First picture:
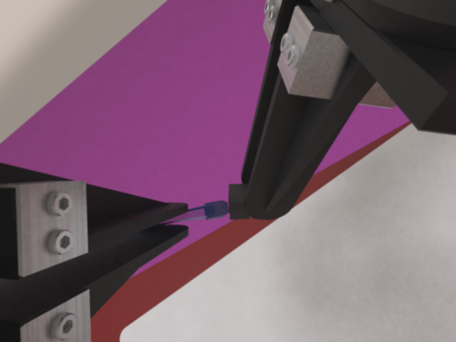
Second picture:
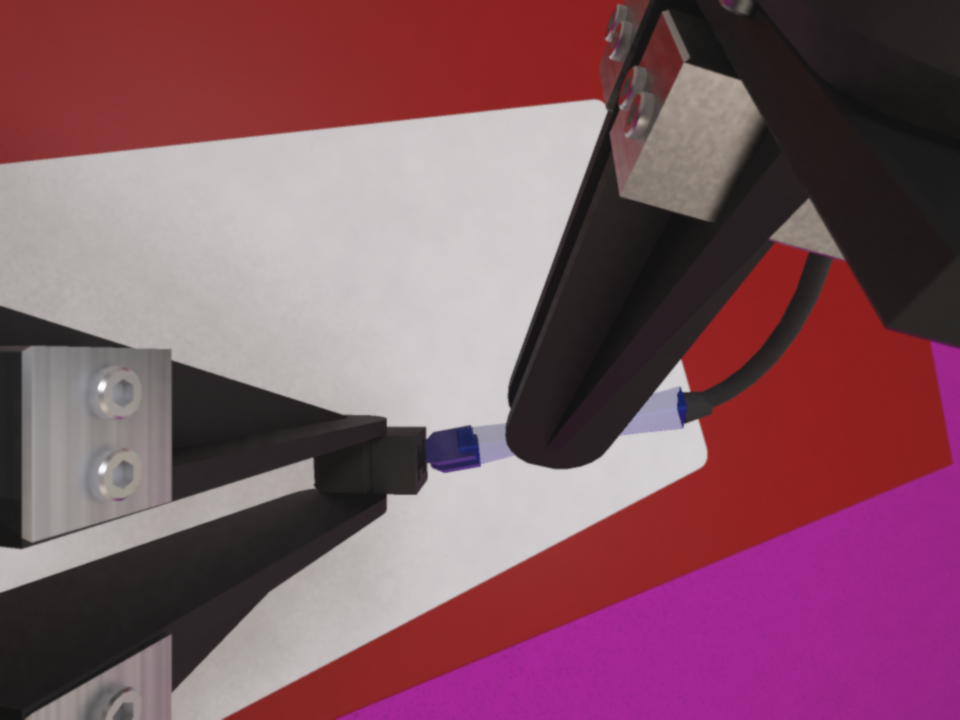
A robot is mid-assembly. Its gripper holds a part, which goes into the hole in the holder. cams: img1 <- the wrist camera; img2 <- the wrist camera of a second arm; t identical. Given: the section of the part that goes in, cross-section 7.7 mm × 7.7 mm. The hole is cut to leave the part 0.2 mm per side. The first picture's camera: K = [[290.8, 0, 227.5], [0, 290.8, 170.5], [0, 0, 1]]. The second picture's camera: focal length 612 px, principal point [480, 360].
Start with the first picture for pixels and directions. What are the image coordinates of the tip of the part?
[227, 207]
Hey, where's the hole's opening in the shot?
[229, 201]
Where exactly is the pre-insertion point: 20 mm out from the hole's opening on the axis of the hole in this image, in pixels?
[189, 203]
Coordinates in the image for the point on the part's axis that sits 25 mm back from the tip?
[178, 216]
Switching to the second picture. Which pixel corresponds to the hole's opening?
[421, 459]
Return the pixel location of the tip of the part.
[428, 454]
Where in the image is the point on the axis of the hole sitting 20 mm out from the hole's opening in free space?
[507, 459]
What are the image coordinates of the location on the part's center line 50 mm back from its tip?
[640, 415]
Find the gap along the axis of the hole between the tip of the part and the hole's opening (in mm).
0.8 mm
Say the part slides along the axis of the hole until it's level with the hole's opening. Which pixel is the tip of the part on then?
[425, 454]
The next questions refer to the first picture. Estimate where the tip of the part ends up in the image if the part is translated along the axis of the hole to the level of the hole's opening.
[229, 207]
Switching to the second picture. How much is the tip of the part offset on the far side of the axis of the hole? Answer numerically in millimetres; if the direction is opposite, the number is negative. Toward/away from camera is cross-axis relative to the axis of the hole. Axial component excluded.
4.3
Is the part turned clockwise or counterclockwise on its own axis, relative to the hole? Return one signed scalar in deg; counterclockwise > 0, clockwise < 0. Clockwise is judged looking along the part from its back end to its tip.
-34
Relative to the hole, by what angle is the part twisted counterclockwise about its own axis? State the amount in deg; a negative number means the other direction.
-34
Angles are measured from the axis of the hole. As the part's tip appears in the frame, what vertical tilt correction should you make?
Tip tilted up
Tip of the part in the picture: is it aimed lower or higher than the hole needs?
lower
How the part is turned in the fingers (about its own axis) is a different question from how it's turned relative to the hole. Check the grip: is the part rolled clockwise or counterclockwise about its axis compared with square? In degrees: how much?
Counterclockwise, 16°
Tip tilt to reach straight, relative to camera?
3° toward the camera.
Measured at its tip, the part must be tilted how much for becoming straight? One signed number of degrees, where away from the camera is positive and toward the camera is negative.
-3°
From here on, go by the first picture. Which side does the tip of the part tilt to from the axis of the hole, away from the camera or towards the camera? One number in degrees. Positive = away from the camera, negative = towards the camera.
7
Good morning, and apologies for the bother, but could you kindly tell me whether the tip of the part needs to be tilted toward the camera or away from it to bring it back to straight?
Toward
